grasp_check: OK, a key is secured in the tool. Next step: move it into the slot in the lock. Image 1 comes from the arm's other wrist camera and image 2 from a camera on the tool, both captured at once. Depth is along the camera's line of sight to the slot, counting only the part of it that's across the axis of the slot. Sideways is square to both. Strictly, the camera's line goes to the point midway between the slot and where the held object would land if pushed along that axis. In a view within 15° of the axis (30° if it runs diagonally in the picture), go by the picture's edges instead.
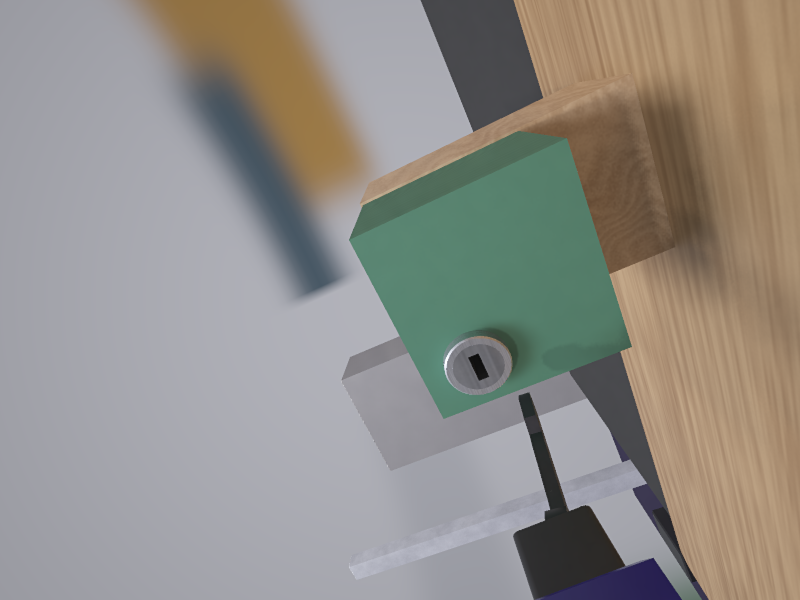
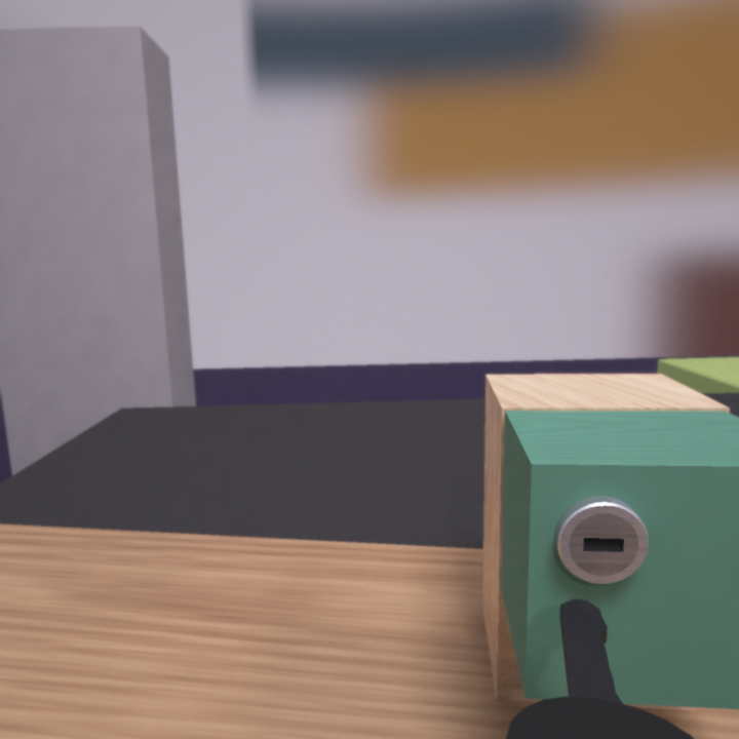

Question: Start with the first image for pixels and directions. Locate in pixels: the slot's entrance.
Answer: [478, 367]

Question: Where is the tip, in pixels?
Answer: [525, 396]

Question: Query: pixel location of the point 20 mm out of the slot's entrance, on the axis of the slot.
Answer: [493, 414]

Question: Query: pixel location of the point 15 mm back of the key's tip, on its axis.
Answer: [540, 447]

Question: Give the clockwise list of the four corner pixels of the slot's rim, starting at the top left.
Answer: [467, 357], [478, 353], [489, 376], [478, 380]

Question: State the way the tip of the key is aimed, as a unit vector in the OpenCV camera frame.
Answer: [0.01, -0.53, 0.85]

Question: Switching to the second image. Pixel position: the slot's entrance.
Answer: [603, 544]

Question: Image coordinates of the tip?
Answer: [580, 606]

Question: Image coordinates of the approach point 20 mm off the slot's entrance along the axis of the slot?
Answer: [636, 599]

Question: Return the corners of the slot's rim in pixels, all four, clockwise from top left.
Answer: [583, 537], [624, 538], [623, 552], [583, 551]

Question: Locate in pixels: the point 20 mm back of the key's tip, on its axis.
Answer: [591, 665]

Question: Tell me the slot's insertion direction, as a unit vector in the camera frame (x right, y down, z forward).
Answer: [0.10, -0.19, 0.98]

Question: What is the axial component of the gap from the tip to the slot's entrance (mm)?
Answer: 10 mm

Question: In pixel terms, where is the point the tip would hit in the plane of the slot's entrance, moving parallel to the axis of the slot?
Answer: [568, 579]

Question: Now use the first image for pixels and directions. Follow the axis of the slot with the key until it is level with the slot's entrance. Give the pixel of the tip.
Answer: [515, 375]

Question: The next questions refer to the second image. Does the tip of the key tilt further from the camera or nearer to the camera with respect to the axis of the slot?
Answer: Further

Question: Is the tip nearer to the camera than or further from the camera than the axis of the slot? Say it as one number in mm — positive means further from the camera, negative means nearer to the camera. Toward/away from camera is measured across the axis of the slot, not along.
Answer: 4

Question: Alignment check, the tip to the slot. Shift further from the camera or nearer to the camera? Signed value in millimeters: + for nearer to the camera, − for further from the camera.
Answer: 4

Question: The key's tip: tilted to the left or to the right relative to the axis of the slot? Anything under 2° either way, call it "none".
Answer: Right

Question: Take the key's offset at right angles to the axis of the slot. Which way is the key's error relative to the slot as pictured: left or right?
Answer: Left

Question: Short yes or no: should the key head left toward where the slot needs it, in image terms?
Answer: No

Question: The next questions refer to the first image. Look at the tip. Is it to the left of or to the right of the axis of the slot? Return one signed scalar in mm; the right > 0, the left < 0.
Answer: 8

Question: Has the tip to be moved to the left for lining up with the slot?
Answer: Yes
